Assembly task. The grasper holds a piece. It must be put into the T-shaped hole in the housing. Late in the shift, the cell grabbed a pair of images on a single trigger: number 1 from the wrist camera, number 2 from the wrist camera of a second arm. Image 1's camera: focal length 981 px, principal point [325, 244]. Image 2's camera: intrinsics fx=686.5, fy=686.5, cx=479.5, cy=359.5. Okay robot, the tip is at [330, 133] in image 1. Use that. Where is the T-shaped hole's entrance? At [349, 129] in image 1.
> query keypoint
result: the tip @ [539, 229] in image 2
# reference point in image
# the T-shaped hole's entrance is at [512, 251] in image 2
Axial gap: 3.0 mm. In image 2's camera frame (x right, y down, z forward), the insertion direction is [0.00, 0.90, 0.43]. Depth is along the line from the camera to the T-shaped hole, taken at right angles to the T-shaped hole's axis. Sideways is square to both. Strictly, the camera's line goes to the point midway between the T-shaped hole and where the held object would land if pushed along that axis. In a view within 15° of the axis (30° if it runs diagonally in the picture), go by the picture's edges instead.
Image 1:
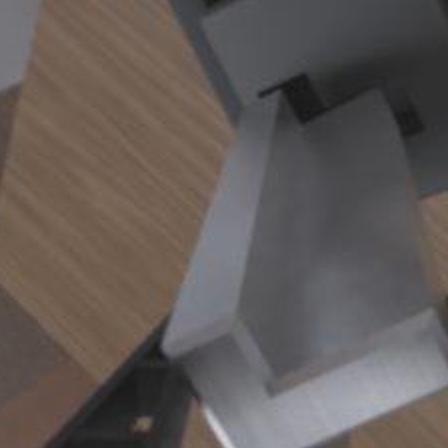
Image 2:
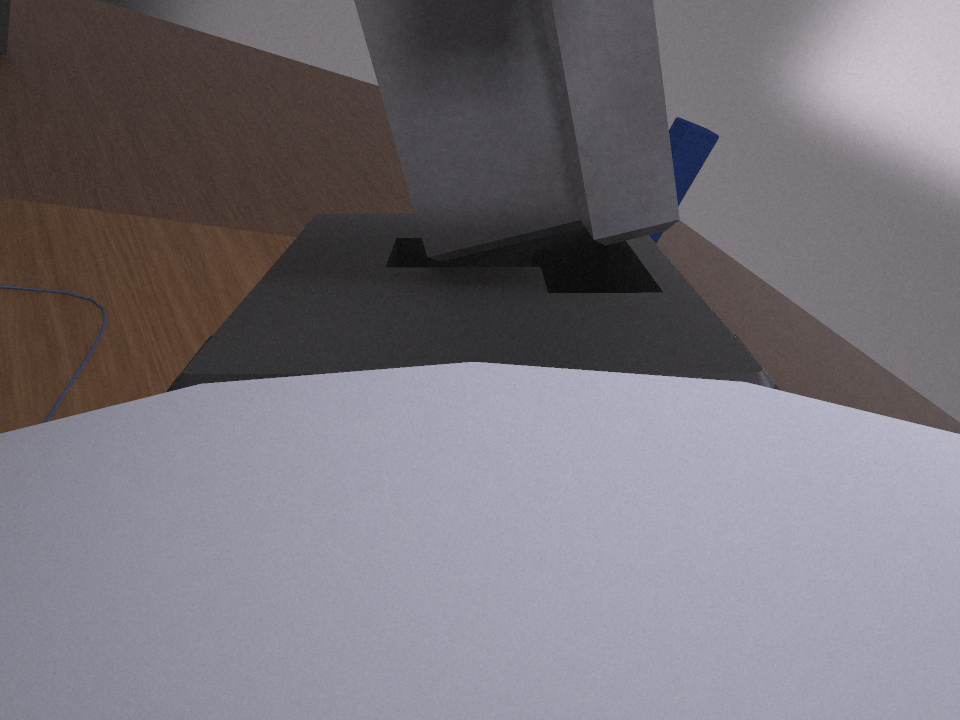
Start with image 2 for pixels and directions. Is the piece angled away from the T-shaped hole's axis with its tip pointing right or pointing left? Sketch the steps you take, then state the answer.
Tip at [539, 229]
20 mm back along its center line: [501, 49]
If it were straight, that would be at [546, 43]
The difference has a component of 45.0 px left
At about 9.45 px/mm, that's 45.0 / 9.45 = 4.8 mm
Its back end leans asin(4.8 / 20) = 14° that way, so its tip points right
Answer: right
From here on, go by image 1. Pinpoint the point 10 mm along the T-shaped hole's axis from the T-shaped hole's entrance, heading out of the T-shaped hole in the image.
[339, 146]
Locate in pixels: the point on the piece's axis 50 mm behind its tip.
[332, 212]
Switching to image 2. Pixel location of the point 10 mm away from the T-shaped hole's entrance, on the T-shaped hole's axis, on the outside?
[514, 167]
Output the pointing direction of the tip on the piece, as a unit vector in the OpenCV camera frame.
[0.24, 0.88, 0.41]
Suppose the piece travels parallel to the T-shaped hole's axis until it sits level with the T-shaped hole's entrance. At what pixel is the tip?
[538, 254]
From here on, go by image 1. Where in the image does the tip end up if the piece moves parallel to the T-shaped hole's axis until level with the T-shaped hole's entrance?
[333, 129]
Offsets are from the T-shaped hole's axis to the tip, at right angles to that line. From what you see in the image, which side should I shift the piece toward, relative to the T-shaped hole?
The right
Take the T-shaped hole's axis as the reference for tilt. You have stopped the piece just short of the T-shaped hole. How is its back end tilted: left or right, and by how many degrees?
Right, 8°
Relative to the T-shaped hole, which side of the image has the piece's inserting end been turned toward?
Left
